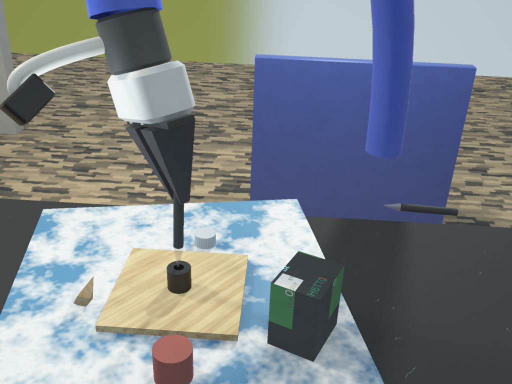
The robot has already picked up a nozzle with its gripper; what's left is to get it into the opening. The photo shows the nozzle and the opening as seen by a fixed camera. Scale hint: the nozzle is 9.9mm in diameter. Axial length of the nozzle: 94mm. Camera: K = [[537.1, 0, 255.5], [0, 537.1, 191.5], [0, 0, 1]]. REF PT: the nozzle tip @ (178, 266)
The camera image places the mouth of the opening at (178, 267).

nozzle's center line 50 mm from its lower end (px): (178, 219)
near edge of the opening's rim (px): (178, 270)
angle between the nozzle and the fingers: 17°
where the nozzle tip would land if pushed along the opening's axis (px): (178, 267)
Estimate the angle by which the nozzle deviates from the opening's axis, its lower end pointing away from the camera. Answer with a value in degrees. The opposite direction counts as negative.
-5
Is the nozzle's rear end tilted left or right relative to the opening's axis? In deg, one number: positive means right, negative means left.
2
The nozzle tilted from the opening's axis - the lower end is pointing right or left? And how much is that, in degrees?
left, 2°
